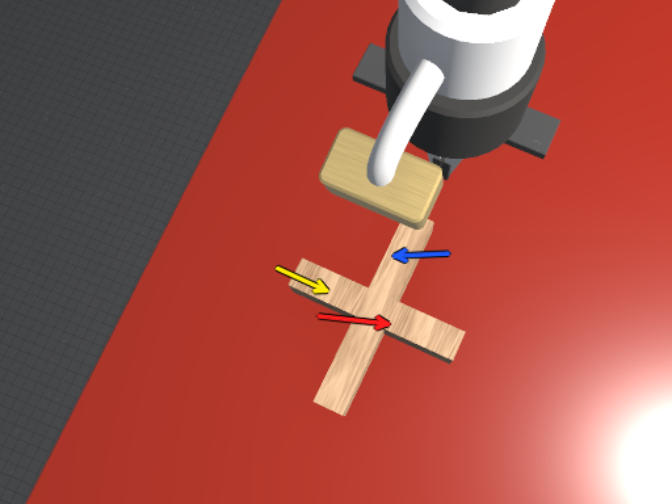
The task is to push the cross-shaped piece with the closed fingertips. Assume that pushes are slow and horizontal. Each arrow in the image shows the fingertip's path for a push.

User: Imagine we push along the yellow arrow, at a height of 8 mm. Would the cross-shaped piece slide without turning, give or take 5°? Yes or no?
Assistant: Yes
